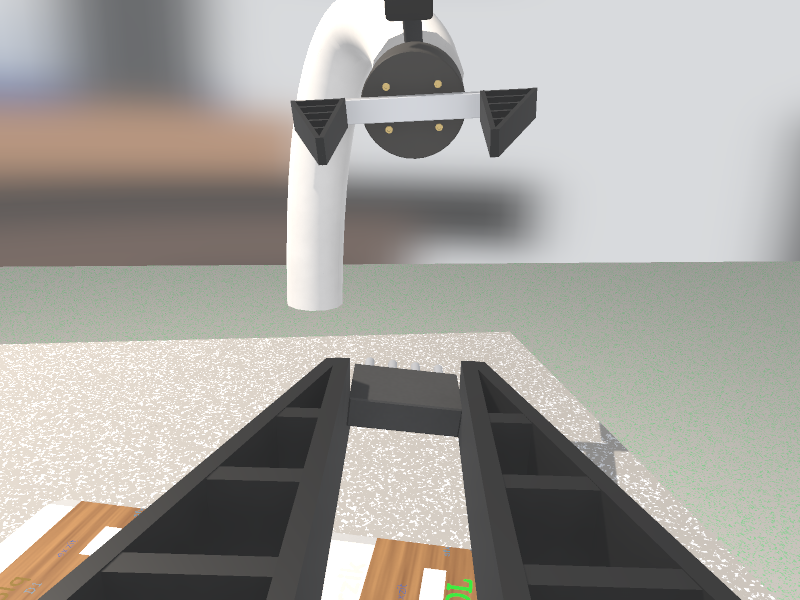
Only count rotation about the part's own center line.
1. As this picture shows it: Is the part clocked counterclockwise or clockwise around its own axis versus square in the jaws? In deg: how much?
6° clockwise
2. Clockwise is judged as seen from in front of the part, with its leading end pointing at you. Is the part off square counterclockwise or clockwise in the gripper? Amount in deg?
6° counterclockwise
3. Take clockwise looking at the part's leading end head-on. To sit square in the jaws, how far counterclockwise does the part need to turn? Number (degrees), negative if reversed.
-6
